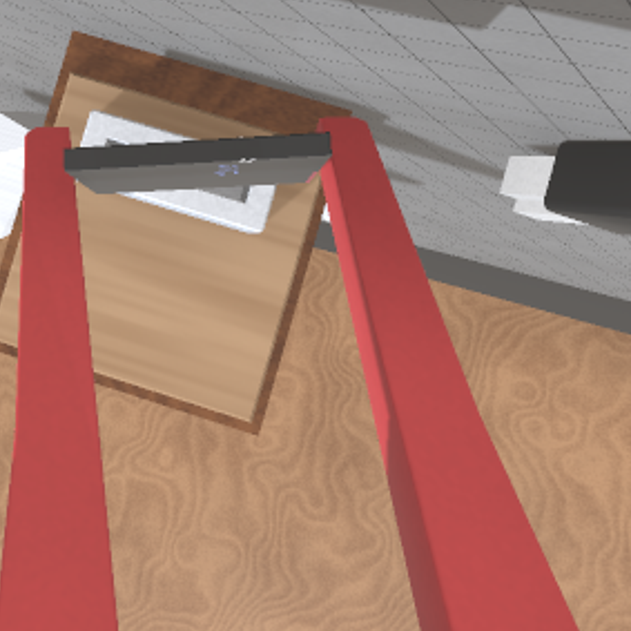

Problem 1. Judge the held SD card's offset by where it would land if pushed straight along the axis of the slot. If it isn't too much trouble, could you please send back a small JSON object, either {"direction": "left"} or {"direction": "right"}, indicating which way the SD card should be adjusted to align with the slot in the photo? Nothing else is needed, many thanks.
{"direction": "right"}

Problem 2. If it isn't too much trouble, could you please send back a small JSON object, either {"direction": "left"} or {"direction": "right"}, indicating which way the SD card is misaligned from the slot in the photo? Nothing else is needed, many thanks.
{"direction": "left"}

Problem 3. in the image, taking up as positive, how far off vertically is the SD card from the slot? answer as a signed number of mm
-6 mm

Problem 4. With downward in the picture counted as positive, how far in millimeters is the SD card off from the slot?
+6 mm

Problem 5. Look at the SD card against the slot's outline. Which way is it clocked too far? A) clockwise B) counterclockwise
B

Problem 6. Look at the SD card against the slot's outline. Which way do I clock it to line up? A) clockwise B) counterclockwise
A

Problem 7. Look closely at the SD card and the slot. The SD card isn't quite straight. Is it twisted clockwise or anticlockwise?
anticlockwise

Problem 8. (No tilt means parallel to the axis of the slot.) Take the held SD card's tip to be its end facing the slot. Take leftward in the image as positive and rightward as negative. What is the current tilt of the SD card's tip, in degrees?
-5°

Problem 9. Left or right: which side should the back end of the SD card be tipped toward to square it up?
Right

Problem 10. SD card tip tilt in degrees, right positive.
5

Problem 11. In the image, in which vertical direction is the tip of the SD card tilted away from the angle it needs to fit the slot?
Down

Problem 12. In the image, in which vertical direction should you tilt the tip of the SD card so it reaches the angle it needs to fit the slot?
Up
